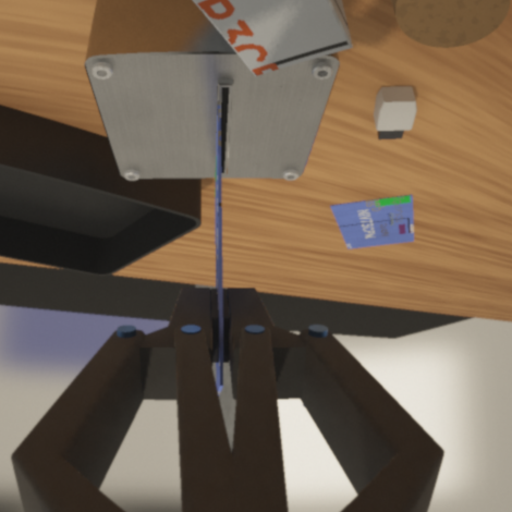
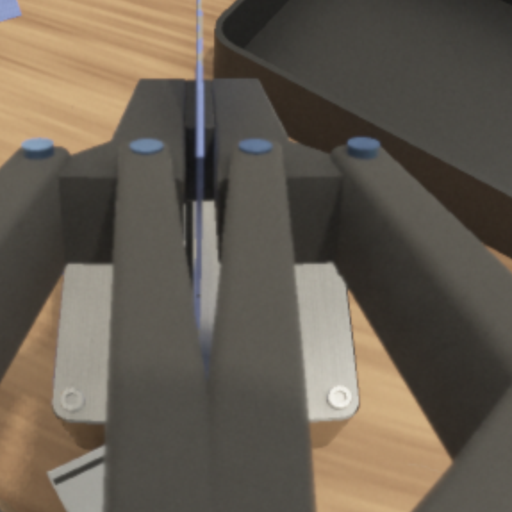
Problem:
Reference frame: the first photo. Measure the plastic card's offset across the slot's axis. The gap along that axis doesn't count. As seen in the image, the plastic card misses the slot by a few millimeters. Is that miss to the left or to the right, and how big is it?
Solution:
To the left, 2 mm
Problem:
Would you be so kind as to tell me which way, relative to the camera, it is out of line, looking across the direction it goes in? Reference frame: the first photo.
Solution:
Away from the camera
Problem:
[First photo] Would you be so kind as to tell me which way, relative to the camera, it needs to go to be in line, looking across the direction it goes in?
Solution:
Toward the camera
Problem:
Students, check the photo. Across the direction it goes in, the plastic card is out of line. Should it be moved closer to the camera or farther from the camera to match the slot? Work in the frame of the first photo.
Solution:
Closer
